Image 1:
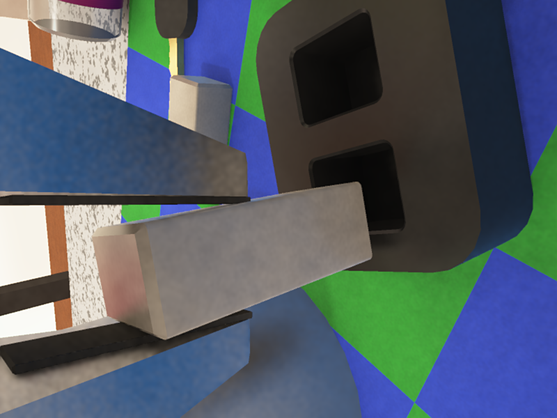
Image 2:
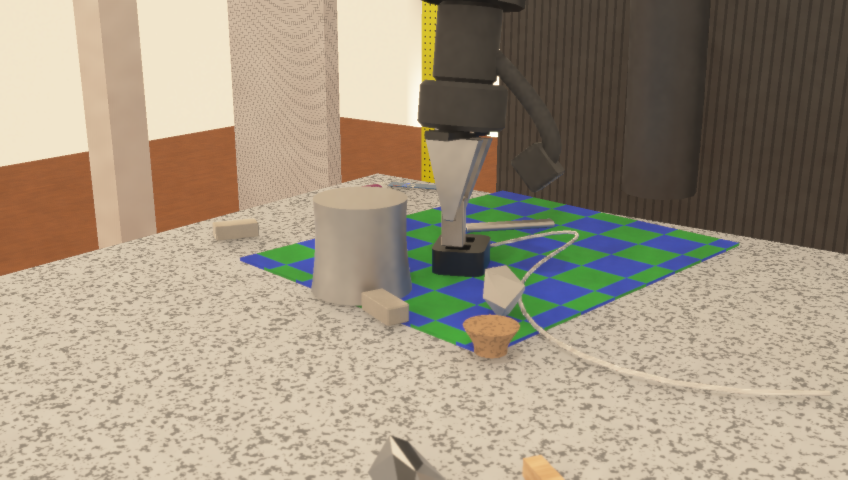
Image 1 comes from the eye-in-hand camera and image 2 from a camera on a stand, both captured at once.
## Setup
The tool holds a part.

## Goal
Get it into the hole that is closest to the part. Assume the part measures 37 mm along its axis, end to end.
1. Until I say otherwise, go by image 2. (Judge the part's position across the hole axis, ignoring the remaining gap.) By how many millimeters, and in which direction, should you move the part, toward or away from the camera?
3.8 mm away from the camera
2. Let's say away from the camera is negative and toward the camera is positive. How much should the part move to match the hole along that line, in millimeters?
-3.8 mm
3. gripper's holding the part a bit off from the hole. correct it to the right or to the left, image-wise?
to the right
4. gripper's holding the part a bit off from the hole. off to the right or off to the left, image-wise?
to the left
